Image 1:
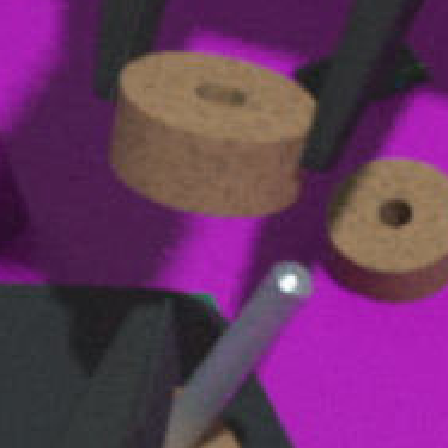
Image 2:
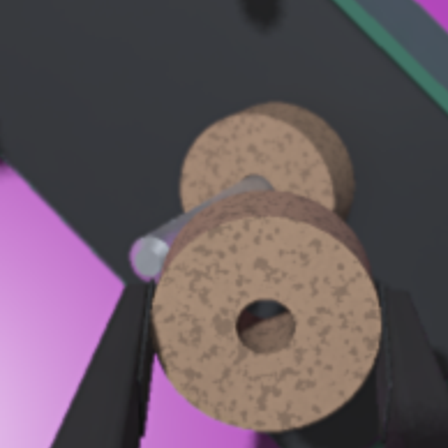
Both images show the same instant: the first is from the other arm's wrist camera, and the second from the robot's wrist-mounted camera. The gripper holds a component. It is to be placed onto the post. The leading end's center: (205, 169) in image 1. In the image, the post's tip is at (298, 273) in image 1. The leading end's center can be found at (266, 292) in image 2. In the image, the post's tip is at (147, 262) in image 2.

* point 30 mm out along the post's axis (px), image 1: (404, 134)
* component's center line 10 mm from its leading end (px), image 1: (217, 110)
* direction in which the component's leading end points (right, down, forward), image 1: [-0.24, 0.85, 0.46]
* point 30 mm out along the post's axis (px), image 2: (40, 329)
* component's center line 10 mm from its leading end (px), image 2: (265, 319)
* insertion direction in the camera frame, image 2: [0.37, -0.25, 0.90]
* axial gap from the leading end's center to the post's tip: 5.2 mm
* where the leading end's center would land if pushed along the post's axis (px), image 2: (279, 281)
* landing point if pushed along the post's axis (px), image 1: (189, 193)
